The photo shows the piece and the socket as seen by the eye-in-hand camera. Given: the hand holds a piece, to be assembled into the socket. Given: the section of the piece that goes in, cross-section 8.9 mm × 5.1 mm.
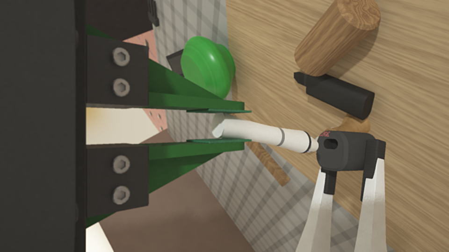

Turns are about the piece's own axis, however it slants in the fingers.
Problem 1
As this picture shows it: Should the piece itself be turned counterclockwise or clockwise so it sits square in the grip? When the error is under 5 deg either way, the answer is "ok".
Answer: Counterclockwise
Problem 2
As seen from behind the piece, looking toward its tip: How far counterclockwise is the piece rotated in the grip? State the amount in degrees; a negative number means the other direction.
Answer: -29
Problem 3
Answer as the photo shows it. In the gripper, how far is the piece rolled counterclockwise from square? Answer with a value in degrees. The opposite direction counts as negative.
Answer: -29
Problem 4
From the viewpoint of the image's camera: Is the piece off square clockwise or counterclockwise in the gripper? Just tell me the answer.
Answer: Clockwise
